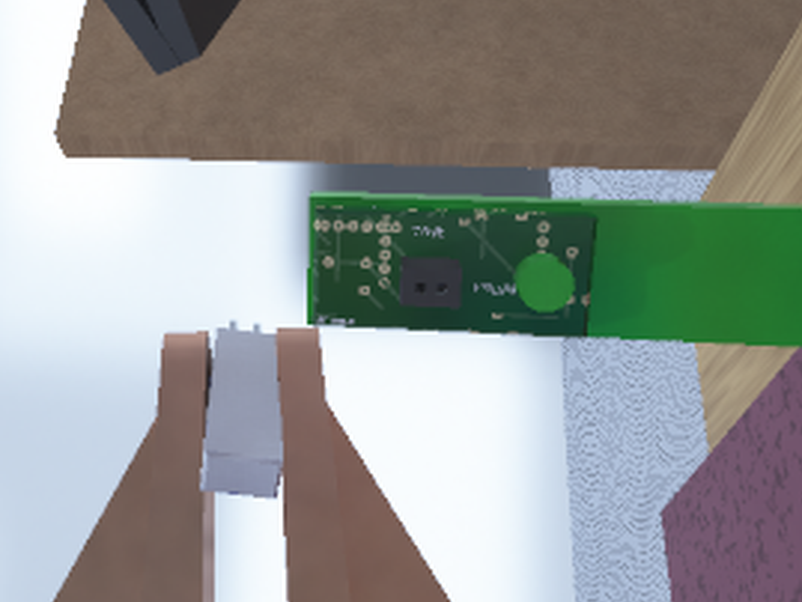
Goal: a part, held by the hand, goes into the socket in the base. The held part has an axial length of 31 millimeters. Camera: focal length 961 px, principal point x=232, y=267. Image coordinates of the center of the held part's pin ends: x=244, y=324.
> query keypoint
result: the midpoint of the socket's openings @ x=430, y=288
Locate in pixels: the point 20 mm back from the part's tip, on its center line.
x=242, y=410
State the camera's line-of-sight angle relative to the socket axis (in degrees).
15
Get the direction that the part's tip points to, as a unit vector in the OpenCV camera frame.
[0.02, -0.32, 0.95]
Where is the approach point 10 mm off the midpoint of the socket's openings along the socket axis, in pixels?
x=434, y=309
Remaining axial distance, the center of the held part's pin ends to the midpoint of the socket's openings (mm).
Can't tell exactly when looking along the axis: probably 13 to 26 mm. A look from the side would help.
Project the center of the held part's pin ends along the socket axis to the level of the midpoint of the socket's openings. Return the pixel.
x=269, y=274
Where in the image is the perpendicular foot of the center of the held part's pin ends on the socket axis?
x=439, y=342
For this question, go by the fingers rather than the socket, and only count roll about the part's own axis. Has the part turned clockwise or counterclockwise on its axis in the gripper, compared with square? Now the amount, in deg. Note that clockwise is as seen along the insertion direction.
Can't tell exactly from this view: somewhere between 32° clockwise and 4° clockwise. A closer look or another angle would help.
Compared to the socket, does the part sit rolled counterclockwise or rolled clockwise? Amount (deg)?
Hard to tell from this view: probably between 15° clockwise and 13° counterclockwise. A closer look or another angle would help.
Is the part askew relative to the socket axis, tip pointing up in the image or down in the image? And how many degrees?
5° up
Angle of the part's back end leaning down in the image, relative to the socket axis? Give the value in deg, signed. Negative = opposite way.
5
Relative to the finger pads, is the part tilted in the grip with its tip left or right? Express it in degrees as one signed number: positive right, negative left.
0
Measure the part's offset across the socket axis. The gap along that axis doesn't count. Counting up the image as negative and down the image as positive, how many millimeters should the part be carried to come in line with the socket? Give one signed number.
+1 mm
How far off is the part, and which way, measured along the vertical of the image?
1 mm toward the top
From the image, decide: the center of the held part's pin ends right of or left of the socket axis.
Left
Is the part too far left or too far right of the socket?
left
